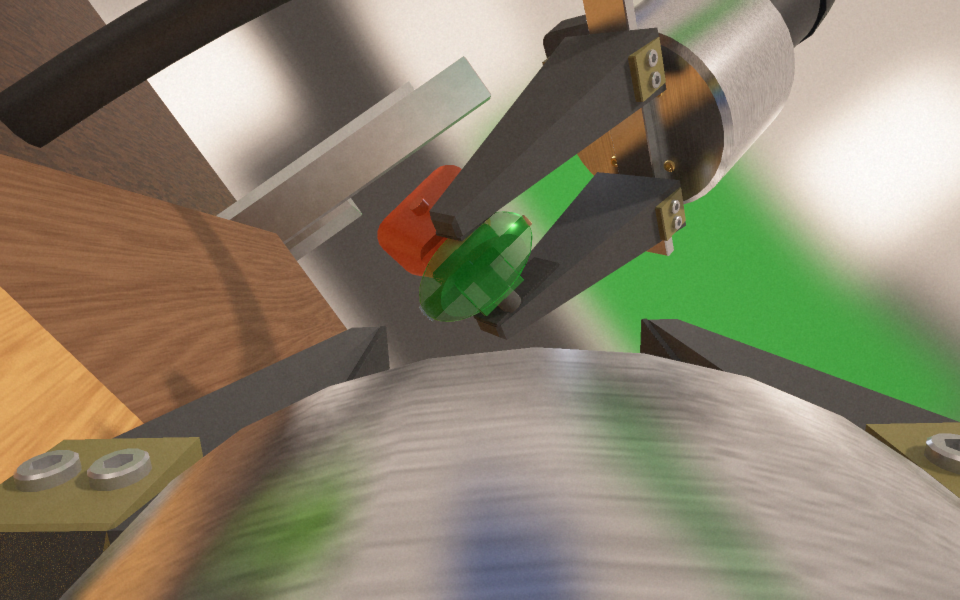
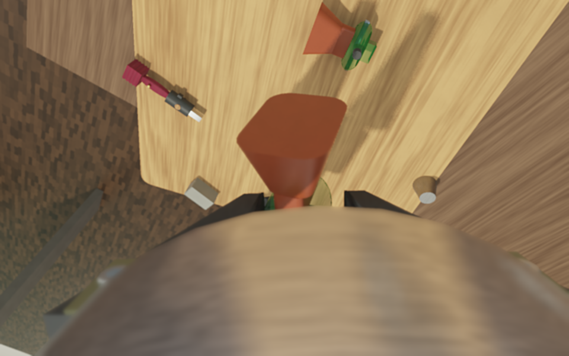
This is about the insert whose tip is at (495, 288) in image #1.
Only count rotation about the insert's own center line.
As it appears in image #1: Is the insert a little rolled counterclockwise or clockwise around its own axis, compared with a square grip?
Counterclockwise

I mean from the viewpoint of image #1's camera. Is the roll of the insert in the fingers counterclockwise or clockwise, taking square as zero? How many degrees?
Counterclockwise, 18°

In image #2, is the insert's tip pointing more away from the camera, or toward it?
Away
